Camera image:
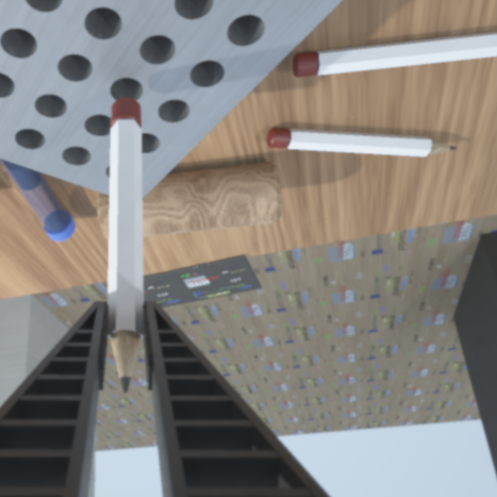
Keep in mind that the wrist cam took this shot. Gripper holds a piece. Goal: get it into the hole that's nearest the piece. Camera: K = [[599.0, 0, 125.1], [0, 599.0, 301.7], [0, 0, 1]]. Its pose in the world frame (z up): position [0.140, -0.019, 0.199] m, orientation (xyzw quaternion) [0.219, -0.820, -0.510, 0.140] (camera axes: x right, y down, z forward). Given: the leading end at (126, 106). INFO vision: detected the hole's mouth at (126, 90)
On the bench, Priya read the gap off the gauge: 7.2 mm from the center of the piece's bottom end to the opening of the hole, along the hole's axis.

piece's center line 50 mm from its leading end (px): (125, 242)
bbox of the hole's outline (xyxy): [109, 77, 143, 102]
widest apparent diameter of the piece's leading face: 23 px
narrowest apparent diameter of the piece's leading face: 17 px
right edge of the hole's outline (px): (143, 90)
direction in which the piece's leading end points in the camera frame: [0.00, -0.90, 0.44]
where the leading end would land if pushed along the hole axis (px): (126, 89)
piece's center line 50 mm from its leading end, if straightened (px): (127, 242)
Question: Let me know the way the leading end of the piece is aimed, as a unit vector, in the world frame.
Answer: [-0.01, 0.00, -1.00]
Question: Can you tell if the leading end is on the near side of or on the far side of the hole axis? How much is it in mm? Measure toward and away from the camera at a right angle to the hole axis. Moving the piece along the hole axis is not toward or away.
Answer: near side, 0.6 mm
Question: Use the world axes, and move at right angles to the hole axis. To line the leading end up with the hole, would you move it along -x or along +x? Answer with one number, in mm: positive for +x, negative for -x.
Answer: -0.5
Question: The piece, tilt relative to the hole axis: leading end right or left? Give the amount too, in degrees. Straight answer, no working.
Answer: 0°
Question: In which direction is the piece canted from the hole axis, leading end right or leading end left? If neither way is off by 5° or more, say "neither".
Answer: neither
